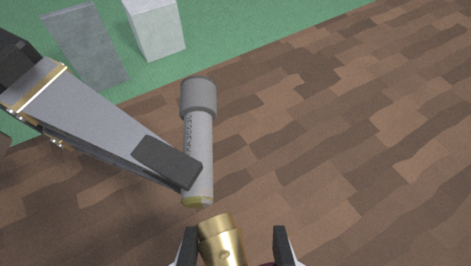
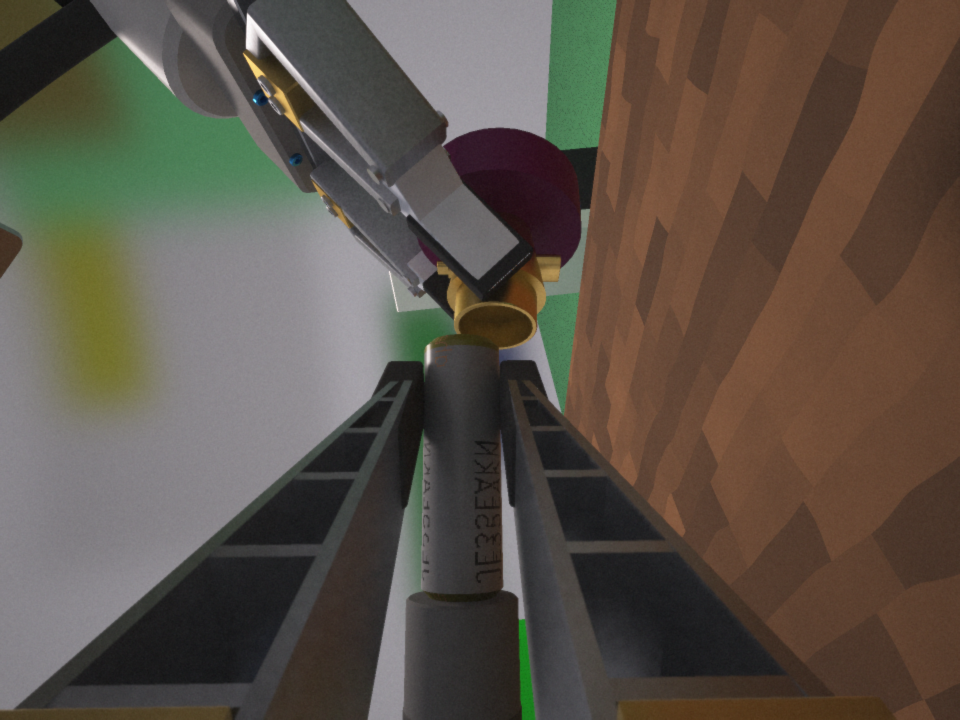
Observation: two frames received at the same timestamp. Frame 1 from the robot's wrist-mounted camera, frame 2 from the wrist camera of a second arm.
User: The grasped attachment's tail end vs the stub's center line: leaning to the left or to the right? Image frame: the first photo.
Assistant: Right
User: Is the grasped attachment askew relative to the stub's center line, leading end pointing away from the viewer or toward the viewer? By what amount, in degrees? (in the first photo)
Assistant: 1.4° toward
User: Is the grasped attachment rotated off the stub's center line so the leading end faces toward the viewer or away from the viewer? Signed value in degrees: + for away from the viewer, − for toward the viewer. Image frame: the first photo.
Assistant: -1.4
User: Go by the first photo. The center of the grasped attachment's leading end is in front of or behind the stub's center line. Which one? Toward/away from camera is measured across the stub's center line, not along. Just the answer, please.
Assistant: Behind
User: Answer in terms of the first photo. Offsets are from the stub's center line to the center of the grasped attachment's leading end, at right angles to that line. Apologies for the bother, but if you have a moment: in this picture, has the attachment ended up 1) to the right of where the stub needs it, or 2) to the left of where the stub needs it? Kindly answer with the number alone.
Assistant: 1
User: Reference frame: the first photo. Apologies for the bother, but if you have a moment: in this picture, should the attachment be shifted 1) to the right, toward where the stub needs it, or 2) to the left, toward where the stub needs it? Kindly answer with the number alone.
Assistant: 2
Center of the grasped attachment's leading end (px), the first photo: (213, 219)
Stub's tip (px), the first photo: (197, 205)
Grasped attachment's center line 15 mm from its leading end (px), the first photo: (221, 243)
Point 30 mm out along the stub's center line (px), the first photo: (196, 260)
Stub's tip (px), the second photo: (461, 342)
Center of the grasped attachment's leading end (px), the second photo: (495, 327)
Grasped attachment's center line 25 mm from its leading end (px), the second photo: (497, 261)
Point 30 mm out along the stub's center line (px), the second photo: (461, 239)
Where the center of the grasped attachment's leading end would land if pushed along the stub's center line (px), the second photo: (495, 350)
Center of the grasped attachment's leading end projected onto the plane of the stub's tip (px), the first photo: (213, 207)
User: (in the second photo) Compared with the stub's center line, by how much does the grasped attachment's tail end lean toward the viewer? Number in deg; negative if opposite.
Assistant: -17.2
